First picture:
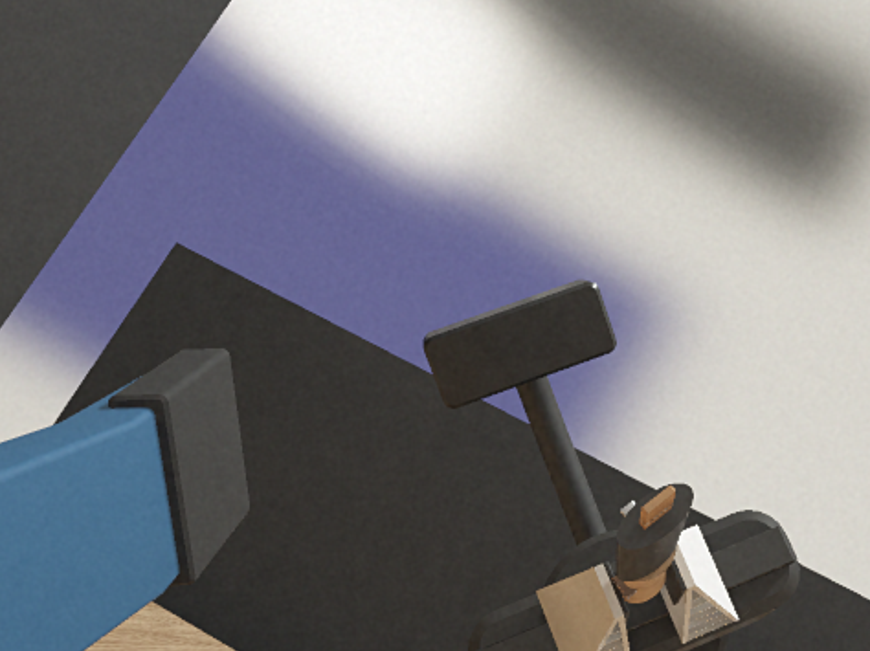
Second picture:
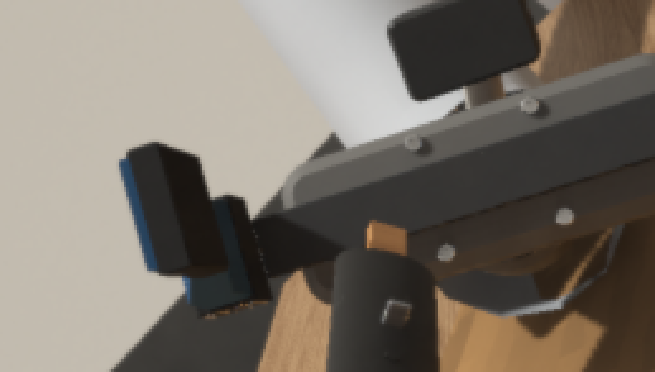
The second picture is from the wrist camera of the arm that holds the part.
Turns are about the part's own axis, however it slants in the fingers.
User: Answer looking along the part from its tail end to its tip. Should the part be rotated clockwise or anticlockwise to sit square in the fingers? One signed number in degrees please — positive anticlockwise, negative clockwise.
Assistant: 16
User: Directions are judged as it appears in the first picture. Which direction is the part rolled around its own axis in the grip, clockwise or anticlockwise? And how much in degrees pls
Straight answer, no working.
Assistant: anticlockwise, 16°
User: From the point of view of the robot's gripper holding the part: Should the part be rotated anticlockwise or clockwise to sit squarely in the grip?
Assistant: anticlockwise
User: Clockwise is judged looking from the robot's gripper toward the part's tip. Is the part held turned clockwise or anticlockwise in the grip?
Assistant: clockwise
